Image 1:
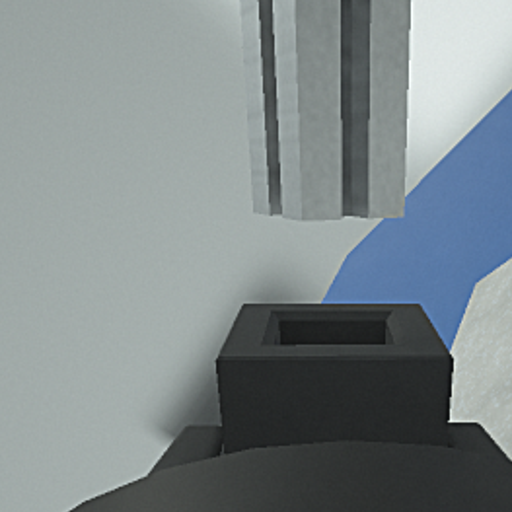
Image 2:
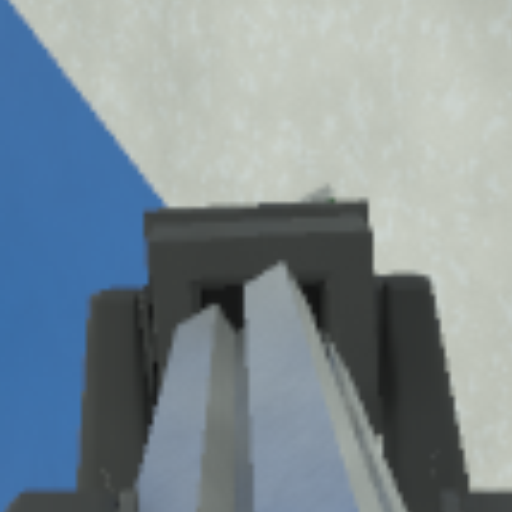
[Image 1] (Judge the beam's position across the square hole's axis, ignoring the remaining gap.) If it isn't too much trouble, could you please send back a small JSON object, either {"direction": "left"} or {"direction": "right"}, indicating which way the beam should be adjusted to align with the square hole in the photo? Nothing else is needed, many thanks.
{"direction": "right"}

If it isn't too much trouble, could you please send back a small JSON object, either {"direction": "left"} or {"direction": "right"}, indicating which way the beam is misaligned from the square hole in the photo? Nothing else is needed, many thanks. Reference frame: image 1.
{"direction": "left"}

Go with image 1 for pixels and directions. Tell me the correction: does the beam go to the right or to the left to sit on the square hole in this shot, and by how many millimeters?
To the right, 1 millimeter

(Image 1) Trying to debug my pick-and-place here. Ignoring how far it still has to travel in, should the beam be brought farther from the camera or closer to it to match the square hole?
Closer

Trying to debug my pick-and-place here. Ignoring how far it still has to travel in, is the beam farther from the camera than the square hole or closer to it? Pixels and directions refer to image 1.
Farther
